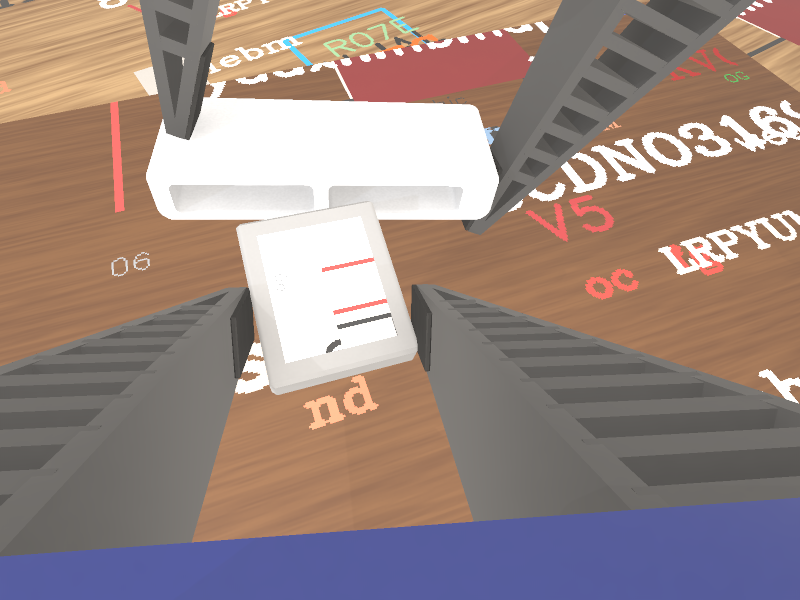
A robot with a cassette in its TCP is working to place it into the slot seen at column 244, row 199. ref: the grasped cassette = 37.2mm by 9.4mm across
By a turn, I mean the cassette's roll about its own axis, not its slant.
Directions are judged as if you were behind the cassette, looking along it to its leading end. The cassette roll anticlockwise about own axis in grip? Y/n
No

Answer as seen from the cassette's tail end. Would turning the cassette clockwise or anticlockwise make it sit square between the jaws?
Anticlockwise

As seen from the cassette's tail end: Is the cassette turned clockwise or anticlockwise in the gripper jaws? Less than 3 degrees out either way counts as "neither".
neither

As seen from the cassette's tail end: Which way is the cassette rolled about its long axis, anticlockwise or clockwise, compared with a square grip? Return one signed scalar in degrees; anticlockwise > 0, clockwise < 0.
-2
